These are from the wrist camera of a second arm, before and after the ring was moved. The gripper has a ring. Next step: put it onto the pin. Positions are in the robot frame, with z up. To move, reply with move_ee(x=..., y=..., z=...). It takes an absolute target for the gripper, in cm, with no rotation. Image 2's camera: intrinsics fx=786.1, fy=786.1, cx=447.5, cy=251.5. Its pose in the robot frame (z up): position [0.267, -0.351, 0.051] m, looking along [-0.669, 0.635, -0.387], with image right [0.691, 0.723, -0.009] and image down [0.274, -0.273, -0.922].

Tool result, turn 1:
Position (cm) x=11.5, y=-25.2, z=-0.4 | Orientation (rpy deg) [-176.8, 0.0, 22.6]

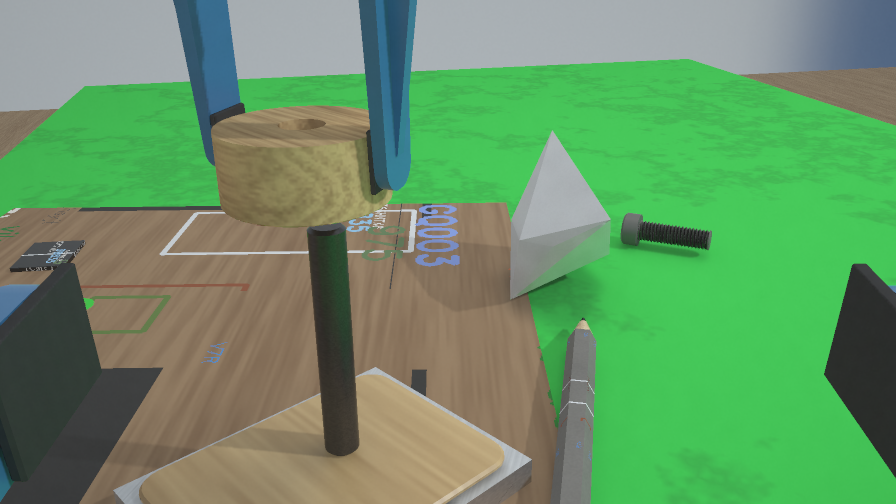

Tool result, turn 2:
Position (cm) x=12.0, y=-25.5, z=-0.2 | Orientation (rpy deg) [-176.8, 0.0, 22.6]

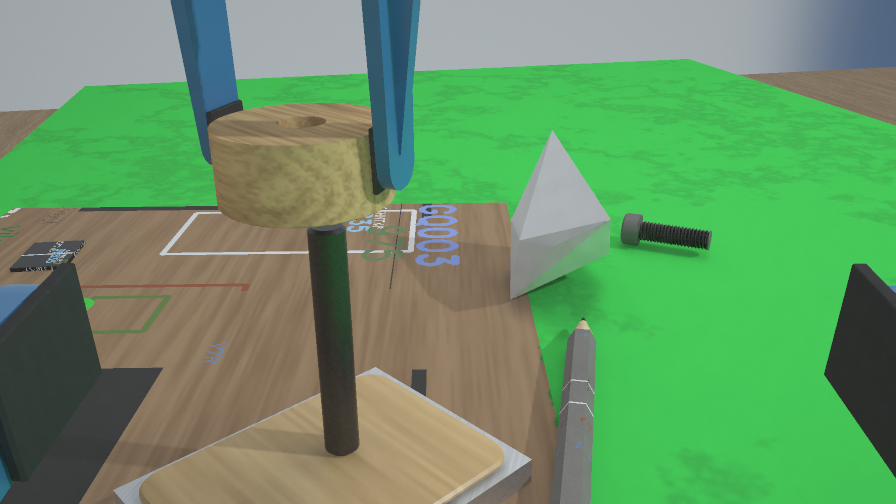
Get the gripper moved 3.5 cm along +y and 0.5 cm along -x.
move_ee(x=11.5, y=-22.0, z=-0.2)

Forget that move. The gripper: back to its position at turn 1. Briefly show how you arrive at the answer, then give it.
Now at x=12.0, y=-25.5, z=-0.2
Move by x=-0.5, y=0.3, z=-0.2
x: 12.0 - 0.5 = 11.5
y: -25.5 + 0.3 = -25.2
z: -0.2 - 0.2 = -0.4
So: move_ee(x=11.5, y=-25.2, z=-0.4)
